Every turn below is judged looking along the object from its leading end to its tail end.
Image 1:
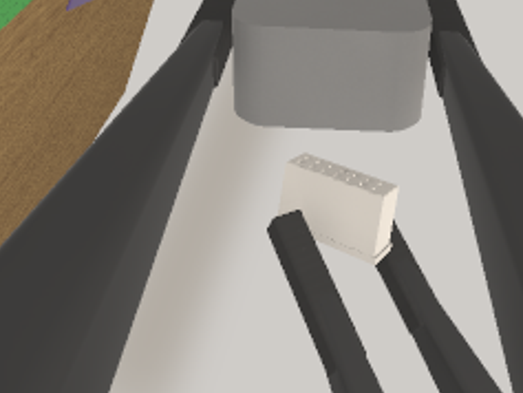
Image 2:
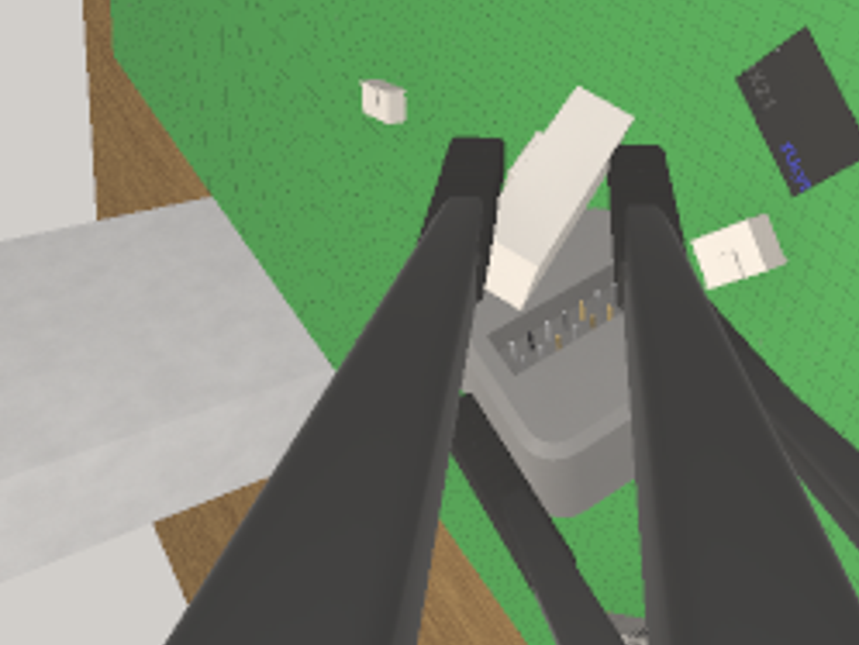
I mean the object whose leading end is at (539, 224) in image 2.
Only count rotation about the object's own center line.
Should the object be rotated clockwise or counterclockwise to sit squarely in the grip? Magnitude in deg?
clockwise, 27 degrees
